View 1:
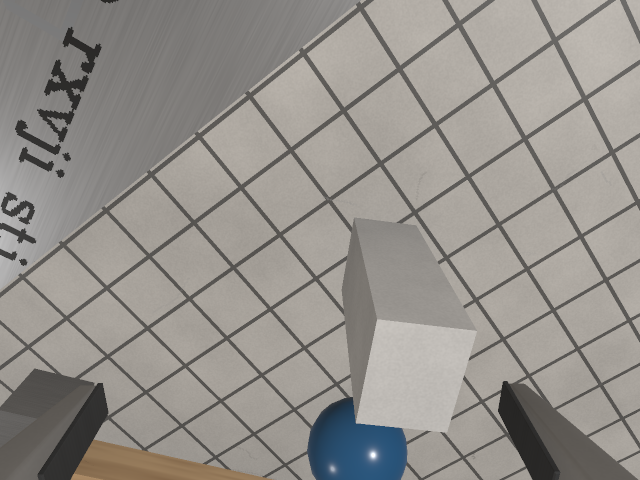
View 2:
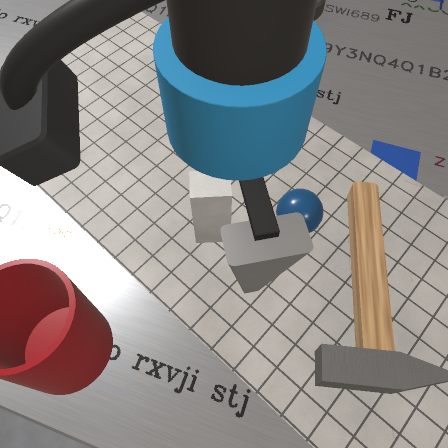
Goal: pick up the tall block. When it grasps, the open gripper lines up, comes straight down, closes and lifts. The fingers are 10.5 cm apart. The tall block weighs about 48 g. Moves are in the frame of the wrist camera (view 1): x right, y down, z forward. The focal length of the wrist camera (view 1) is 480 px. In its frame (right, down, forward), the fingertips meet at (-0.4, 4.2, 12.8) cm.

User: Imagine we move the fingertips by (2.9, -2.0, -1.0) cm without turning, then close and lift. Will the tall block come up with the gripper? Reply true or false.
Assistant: true

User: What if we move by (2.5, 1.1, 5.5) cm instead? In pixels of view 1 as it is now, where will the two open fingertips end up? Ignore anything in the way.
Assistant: (236, 379) and (511, 378)

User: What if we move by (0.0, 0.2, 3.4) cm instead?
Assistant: (150, 370) and (462, 369)

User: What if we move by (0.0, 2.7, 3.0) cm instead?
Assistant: (146, 450) and (466, 448)

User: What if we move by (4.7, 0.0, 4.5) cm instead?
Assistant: (292, 356) and (582, 355)
